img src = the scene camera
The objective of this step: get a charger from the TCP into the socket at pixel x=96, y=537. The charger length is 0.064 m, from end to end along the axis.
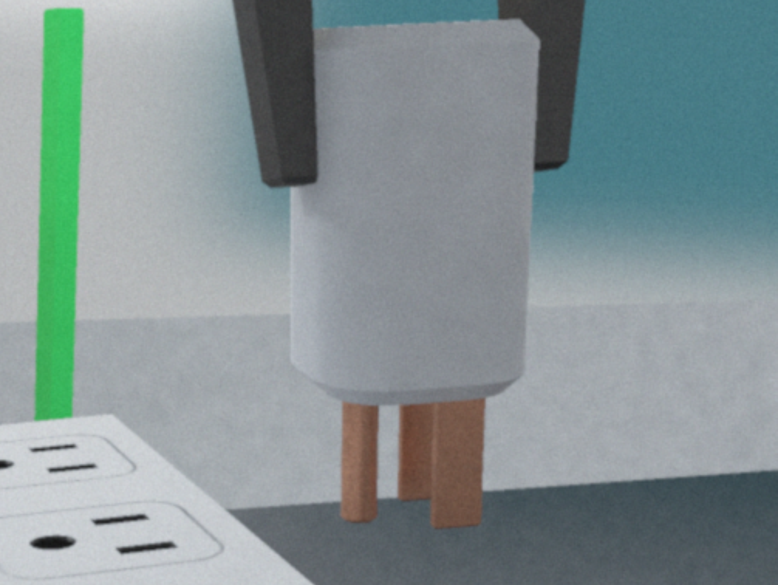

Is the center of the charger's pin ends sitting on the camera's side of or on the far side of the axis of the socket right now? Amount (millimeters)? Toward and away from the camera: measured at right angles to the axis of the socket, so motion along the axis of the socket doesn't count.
far side, 8 mm

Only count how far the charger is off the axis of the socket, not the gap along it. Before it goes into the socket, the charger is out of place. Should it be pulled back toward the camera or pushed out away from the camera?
Pulled back

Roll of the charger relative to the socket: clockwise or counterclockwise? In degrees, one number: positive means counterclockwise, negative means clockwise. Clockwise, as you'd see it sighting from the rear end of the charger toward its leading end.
-5.9

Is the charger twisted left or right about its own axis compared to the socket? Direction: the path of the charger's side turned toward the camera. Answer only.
left

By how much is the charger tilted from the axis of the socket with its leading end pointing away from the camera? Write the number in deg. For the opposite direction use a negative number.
0.0

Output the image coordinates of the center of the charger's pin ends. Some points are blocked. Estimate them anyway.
(401, 515)

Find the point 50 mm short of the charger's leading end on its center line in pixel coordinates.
(409, 136)

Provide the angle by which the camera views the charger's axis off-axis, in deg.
72.3°

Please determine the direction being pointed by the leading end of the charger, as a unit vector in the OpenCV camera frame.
[0.05, 0.96, 0.28]

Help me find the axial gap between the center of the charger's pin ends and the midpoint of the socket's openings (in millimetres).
0 mm

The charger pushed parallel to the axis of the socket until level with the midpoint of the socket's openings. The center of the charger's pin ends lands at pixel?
(401, 516)

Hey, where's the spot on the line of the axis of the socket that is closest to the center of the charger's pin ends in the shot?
(96, 536)

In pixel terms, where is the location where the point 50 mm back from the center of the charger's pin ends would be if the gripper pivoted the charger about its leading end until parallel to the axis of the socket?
(409, 136)
